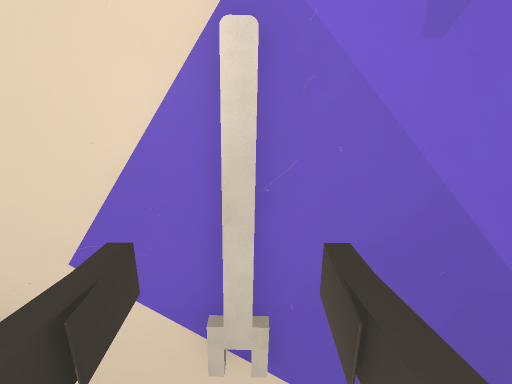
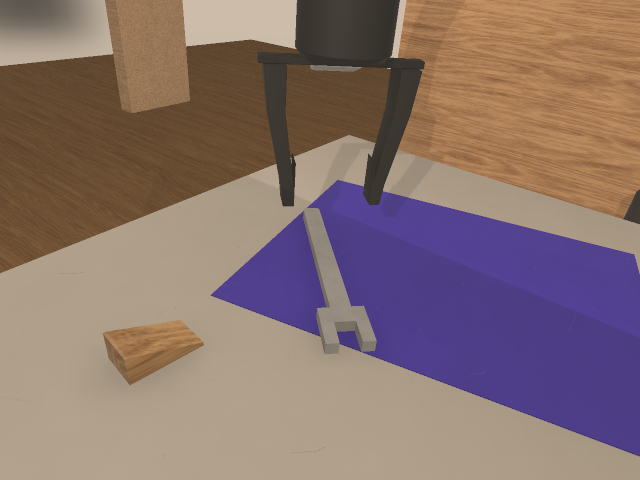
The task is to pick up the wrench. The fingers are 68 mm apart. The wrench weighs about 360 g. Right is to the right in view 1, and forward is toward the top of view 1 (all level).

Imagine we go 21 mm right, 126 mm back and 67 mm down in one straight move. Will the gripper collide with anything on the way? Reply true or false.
true
